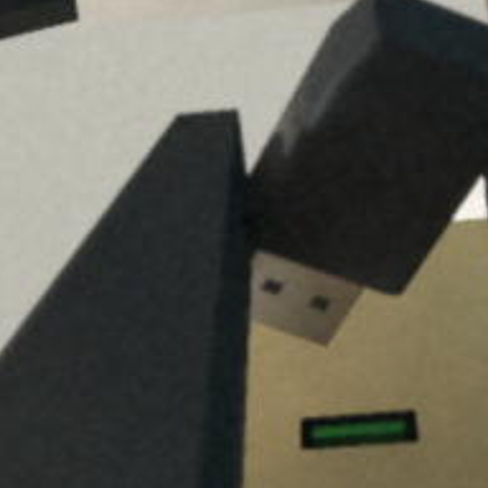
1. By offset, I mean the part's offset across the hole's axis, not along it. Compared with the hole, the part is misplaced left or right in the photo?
Left

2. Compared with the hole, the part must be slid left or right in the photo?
Right

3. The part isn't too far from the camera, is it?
Yes, it is.

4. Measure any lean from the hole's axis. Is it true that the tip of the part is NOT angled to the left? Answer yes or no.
no

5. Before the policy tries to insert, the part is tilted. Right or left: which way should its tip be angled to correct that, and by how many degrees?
Right, 29 degrees

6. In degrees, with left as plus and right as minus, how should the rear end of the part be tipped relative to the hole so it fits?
+29°

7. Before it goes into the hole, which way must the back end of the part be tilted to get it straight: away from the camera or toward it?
The back end must be tilted 13° away from the camera.

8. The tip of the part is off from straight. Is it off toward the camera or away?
away
